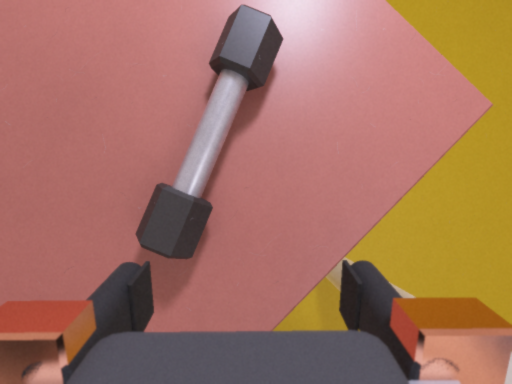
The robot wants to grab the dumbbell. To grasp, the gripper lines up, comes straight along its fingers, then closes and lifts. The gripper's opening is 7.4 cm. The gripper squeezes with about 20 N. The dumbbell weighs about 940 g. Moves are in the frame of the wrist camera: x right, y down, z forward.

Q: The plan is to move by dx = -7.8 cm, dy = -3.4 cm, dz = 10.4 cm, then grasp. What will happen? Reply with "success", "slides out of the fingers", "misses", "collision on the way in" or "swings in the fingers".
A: collision on the way in

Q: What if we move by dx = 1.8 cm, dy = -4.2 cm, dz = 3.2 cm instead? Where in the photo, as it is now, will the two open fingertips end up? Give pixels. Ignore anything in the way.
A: [211, 182] and [358, 182]

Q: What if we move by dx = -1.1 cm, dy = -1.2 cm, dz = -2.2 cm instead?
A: [93, 270] and [325, 269]

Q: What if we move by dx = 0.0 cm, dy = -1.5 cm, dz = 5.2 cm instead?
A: [184, 231] and [314, 231]

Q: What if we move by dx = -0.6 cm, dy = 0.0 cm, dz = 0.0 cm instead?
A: [137, 286] and [325, 285]

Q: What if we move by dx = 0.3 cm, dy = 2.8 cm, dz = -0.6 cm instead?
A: [154, 367] and [352, 365]

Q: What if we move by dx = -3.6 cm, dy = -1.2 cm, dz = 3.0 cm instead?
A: [102, 242] and [251, 241]

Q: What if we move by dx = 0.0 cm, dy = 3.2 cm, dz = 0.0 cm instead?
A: [152, 369] and [340, 367]
